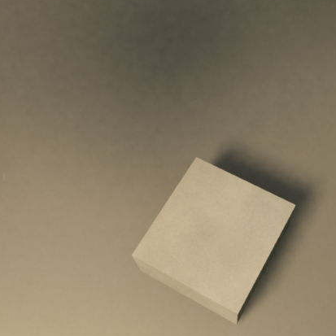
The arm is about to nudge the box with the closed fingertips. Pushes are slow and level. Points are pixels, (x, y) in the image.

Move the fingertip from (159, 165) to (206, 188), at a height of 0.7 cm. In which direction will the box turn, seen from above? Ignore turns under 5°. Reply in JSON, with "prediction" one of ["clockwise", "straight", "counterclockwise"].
{"prediction": "clockwise"}
